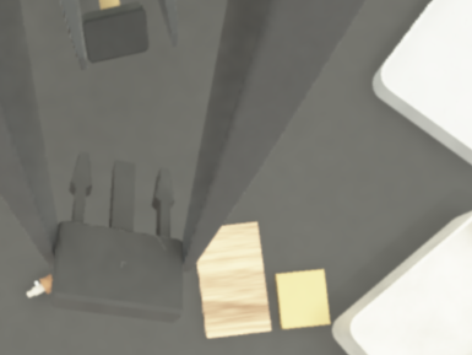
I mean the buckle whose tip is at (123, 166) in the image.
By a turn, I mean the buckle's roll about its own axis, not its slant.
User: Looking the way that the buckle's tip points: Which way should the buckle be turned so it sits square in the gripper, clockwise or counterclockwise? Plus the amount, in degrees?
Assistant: 12.3° counterclockwise
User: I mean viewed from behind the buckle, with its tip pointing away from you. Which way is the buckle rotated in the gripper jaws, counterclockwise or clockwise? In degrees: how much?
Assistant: 12.3° clockwise
